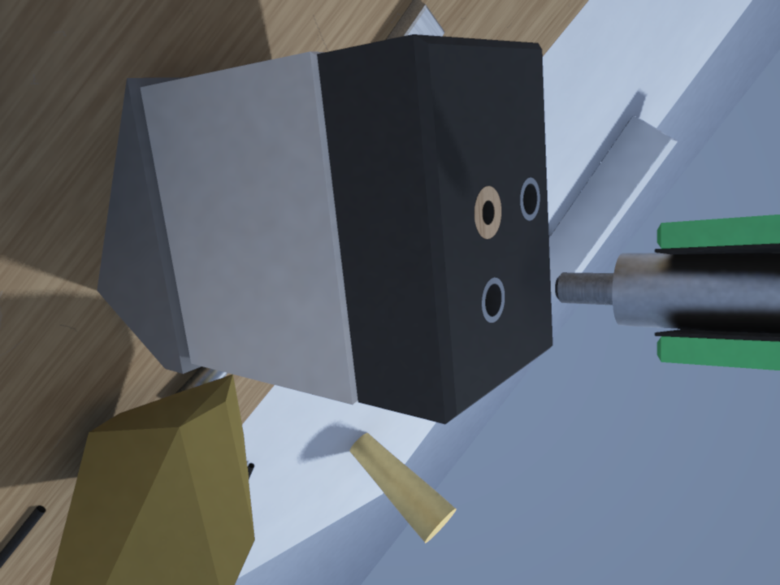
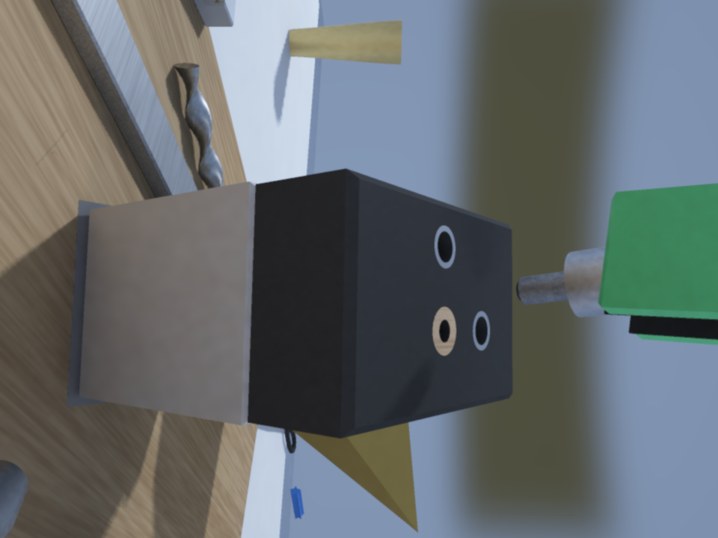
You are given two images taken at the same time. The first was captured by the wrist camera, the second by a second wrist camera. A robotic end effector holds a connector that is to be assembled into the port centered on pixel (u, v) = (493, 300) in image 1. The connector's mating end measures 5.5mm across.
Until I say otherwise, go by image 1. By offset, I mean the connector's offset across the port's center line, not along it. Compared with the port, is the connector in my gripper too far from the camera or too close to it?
It's too far from the camera.
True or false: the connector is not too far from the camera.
False
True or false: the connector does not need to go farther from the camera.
True
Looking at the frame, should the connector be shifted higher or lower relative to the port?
Lower
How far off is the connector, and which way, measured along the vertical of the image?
3.3 mm toward the top
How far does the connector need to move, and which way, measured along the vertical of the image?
3.3 mm toward the bottom
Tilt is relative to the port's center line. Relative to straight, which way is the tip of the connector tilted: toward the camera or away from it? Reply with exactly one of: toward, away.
toward
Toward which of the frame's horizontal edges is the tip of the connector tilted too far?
Toward the bottom edge
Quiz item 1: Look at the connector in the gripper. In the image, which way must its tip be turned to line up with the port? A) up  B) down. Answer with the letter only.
A
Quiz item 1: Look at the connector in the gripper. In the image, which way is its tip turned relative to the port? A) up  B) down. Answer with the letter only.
B
